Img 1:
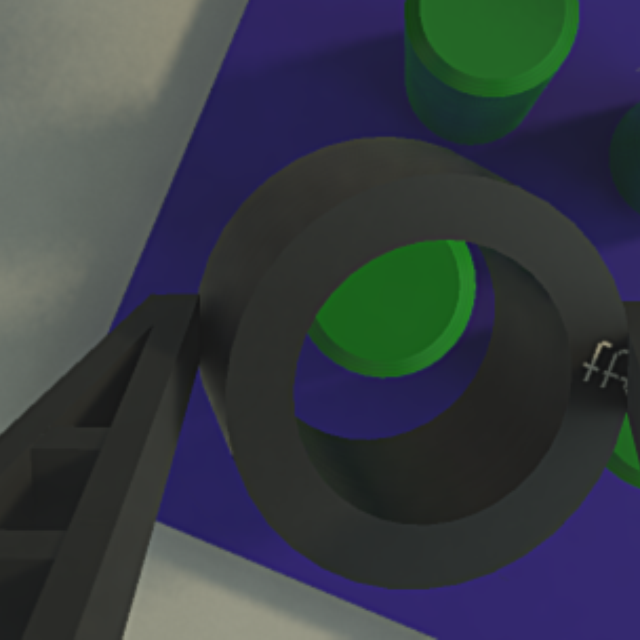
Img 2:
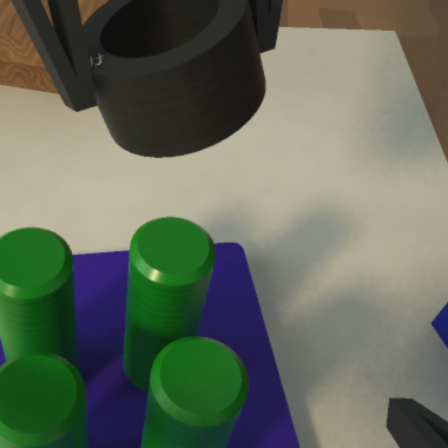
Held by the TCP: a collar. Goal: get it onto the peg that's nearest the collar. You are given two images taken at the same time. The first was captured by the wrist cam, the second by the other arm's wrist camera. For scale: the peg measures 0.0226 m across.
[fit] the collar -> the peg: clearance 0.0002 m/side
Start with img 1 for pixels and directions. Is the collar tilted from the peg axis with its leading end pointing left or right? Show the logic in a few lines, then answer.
Leading end at [376, 317]
10 mm back along its center line: [405, 348]
If it were straight, that would be at [374, 319]
The difference has a component of 31.4 px right
At about 11.73 px/mm, that's 31.4 / 11.73 = 2.7 mm
Its rear end leans asin(2.7 / 10) = 16° that way, so its leading end points left
=> left

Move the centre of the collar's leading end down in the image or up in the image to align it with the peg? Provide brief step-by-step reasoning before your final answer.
Leading end at [376, 317], peg at [384, 284]
Gap along the axis ≈ 45.0 mm
Pushed straight on, it lands at [384, 309]
Its miss has a component of 25.3 px down in the image
Scale that way ≈ 8.3 px/mm
Offset = 25.3 / 8.3 = 3.0 mm
=> up

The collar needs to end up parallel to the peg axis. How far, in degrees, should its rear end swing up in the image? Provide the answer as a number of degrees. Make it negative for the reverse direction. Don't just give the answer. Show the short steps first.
Leading end at [376, 317]
10 mm back along its center line: [405, 348]
If it were straight, that would be at [374, 319]
The difference has a component of 29.7 px down in the image
At about 12.01 px/mm, that's 29.7 / 12.01 = 2.5 mm
Its rear end leans asin(2.5 / 10) = 14° that way, so its leading end points up in the image
=> +14
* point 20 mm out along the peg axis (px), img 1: [381, 283]
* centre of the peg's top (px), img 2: [173, 245]
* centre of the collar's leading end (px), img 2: [185, 102]
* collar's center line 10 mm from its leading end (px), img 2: [171, 61]
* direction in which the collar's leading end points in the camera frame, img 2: [0.31, 0.63, 0.72]
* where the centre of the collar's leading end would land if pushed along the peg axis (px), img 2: [167, 236]
